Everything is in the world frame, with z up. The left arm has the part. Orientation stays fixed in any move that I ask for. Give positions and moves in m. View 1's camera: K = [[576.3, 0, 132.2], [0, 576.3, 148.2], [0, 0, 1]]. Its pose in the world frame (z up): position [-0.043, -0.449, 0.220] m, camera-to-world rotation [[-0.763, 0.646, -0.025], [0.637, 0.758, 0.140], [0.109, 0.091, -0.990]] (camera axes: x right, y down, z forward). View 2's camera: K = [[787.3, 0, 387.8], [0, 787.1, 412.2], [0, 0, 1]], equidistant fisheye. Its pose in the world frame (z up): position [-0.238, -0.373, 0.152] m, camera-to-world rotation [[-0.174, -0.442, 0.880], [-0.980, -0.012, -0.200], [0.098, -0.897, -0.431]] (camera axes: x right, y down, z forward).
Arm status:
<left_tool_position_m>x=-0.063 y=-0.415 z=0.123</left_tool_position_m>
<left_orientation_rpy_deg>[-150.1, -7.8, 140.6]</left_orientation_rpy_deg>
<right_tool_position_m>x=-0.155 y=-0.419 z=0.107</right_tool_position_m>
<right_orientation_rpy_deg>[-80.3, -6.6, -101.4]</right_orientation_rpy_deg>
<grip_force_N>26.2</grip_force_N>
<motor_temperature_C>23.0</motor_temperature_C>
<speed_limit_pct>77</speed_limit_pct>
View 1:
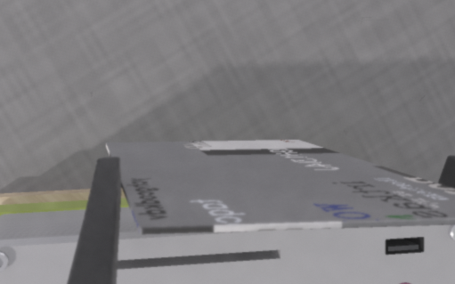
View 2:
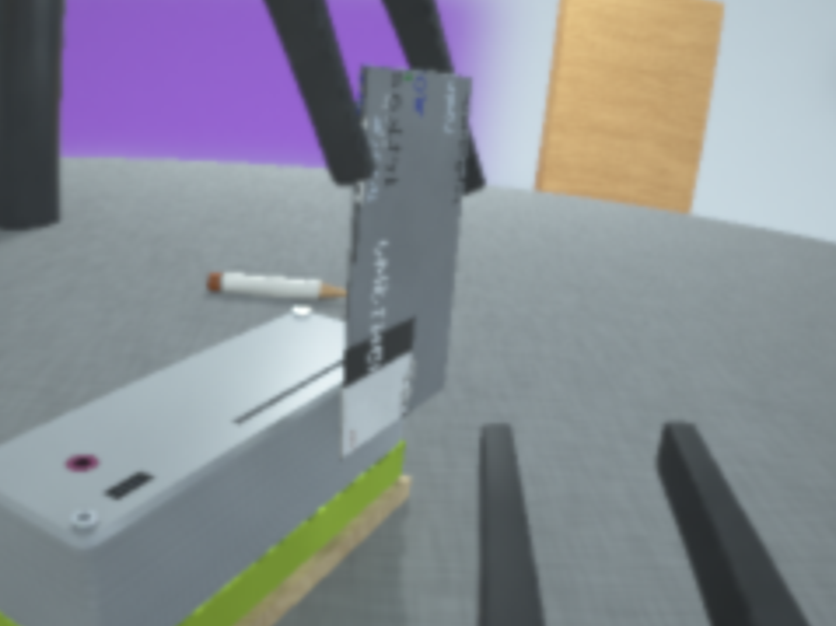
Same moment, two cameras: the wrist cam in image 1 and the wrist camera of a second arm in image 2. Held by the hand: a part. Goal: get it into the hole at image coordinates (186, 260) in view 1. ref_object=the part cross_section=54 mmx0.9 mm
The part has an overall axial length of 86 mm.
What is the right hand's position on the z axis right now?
0.107 m
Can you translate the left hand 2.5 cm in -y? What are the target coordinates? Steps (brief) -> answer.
Now at x=-0.063 y=-0.415 z=0.123
Move by x=0.000 y=-0.025 z=0.000
x: -0.063 + 0.000 = -0.063
y: -0.415 - 0.025 = -0.440
z: 0.123 + 0.000 = 0.123
=> x=-0.063 y=-0.440 z=0.123
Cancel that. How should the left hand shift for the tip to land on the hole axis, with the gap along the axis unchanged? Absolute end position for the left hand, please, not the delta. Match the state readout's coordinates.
x=-0.038 y=-0.391 z=0.123
